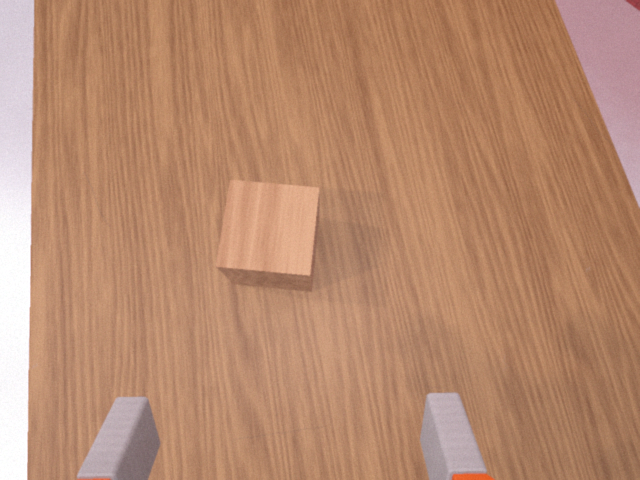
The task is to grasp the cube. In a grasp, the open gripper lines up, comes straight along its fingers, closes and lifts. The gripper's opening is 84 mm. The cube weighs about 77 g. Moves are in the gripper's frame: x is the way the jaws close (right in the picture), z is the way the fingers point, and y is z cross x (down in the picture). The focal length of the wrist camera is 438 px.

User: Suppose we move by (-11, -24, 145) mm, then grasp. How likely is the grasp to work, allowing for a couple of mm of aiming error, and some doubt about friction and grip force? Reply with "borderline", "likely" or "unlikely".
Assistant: likely
